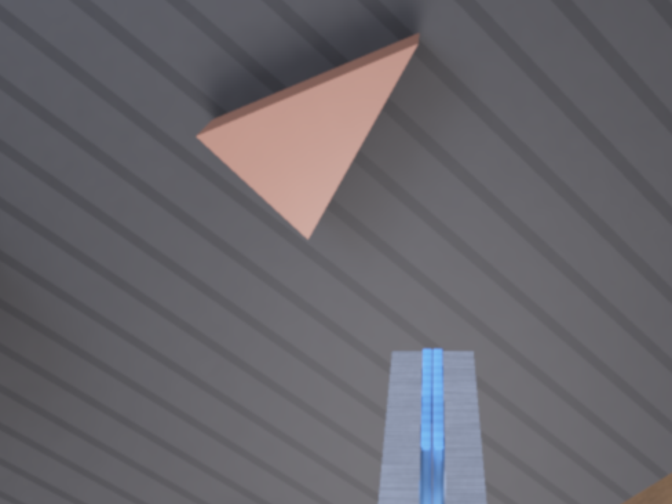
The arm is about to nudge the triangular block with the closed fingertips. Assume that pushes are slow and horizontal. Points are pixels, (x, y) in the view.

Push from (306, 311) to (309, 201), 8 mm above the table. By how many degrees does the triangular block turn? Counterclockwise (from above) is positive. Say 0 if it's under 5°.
0
